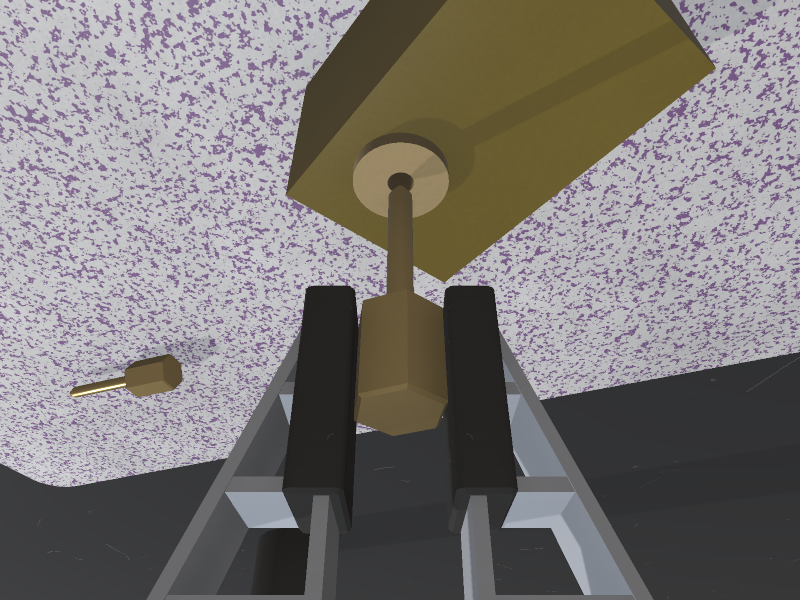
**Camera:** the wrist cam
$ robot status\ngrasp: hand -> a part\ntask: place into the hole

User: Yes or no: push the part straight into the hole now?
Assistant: Yes. It's lined up and straight, so guide it straight in.
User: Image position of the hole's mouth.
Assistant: (400, 183)
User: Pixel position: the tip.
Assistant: (400, 188)
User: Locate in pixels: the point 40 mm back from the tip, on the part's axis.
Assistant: (399, 378)
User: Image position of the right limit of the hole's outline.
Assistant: (414, 183)
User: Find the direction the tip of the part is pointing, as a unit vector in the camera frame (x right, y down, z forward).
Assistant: [0.00, -0.76, 0.65]
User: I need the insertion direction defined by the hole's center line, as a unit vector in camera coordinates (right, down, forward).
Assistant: [0.00, -0.76, 0.65]
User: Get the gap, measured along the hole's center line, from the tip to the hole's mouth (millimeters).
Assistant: 1.4 mm
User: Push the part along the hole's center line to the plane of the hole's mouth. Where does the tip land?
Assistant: (400, 183)
